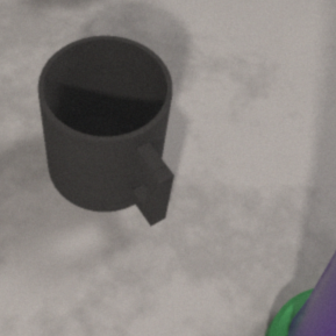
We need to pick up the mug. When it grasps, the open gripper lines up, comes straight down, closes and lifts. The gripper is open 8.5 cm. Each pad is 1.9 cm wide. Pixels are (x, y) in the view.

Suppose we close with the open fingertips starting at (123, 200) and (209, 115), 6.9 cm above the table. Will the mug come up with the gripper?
Yes.
